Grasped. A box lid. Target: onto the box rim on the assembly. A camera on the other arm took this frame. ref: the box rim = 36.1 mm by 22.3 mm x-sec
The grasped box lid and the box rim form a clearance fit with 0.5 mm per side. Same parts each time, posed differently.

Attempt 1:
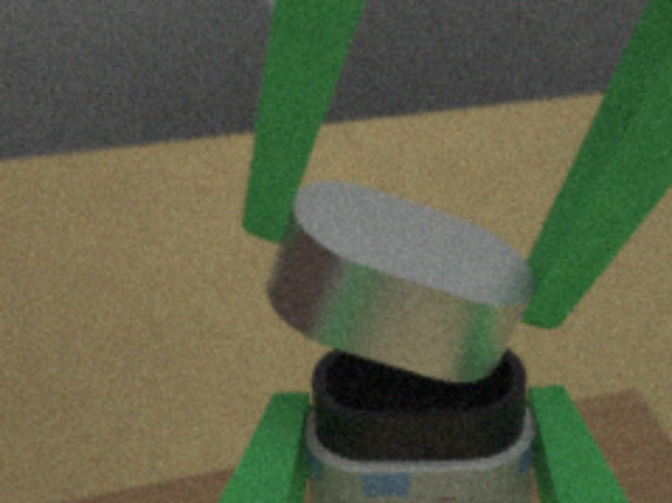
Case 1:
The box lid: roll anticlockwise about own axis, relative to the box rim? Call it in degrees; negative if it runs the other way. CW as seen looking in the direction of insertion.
0

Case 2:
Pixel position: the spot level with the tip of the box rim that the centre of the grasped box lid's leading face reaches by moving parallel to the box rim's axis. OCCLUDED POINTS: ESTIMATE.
(387, 374)

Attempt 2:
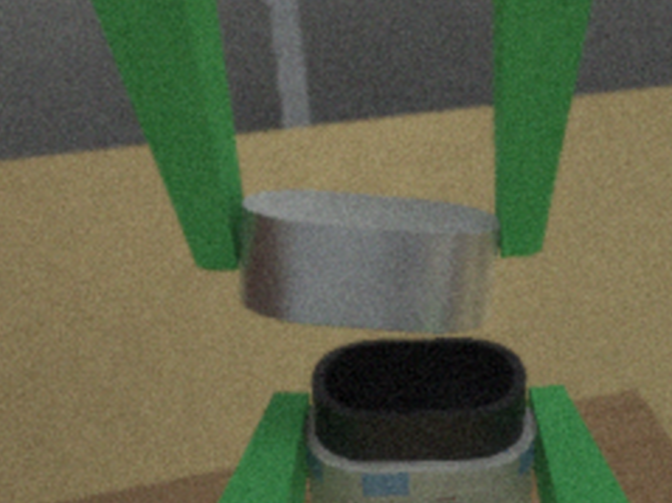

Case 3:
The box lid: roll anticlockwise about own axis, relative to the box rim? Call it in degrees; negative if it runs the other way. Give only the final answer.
0

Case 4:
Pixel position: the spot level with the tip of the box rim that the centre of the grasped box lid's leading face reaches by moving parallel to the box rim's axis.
(369, 382)
